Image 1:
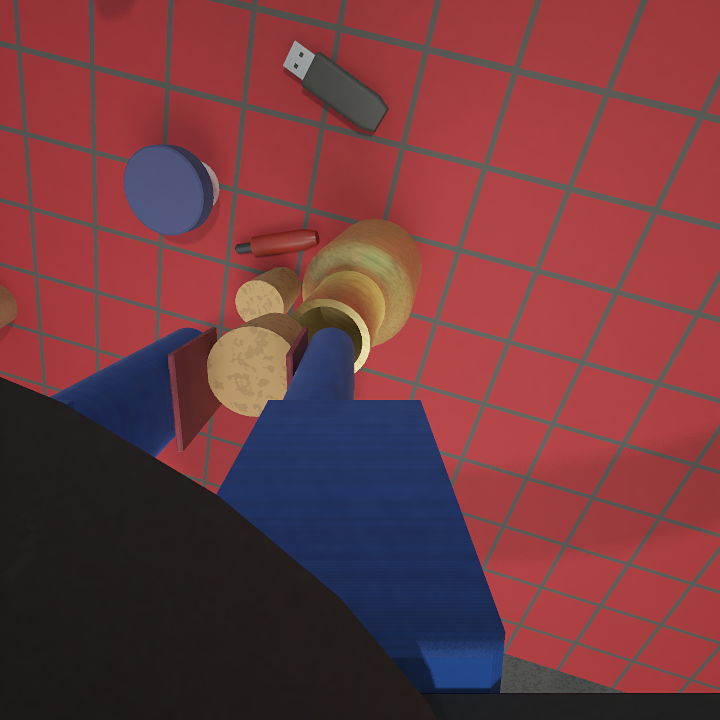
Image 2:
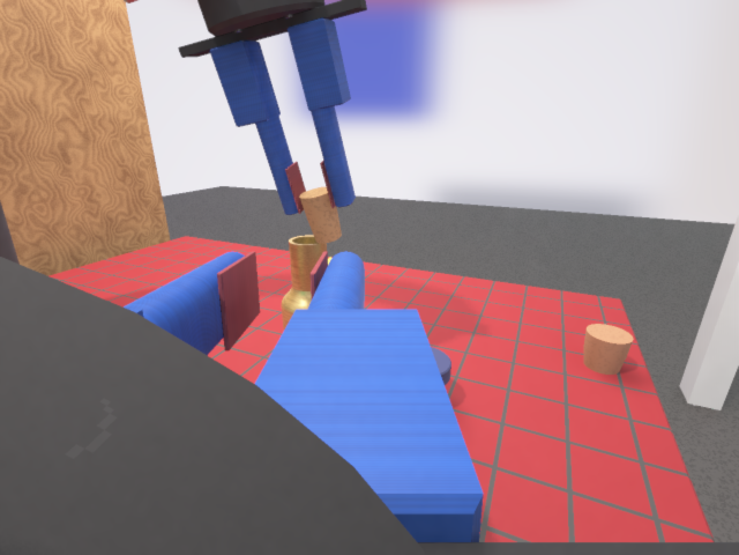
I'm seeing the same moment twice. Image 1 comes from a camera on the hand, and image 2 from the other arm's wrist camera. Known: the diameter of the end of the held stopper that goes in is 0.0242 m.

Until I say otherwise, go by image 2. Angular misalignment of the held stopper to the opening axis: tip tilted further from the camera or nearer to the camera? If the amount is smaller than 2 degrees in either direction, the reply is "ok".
further
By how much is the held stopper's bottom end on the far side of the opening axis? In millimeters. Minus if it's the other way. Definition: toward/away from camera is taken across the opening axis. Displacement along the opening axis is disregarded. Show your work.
Image 2: tip at (328, 237), opening at (307, 240)
Image 1: tip at (276, 343), opening at (327, 340)
Let g be the gap along the axis, d the offset away from image 2's camera, and s the offset to the right in image 2
s ≈ 17.0 mm
In image 2 it looks 1.3 mm out along the axis: 0.96 g + 0.26 d - 0.01 s = 1.3
In image 1 it looks -14.4 mm across the axis (right is positive): 0.77 d - 0.63 s = -14.4
Solving: g = 2.8 mm, d = -4.8 mm
Answer: -4.8
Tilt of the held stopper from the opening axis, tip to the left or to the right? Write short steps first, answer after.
Tip at (328, 237)
30 mm back along its center line: (318, 202)
If it were straight, that would be at (327, 199)
The difference has a component of 8.8 px to the left
At about 1.3 px/mm, that's 8.8 / 1.3 = 6.8 mm
Its back end leans asin(6.8 / 30) = 13° that way, so its tip points to the right
Answer: right
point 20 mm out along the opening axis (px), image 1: (311, 364)
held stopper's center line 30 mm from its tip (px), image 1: (259, 365)
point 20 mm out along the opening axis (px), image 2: (306, 215)
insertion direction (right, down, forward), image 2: [0.00, 0.93, 0.36]
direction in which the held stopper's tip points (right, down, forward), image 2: [0.21, 0.86, 0.47]
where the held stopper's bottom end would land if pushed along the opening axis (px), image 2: (328, 240)
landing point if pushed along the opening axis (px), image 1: (278, 340)
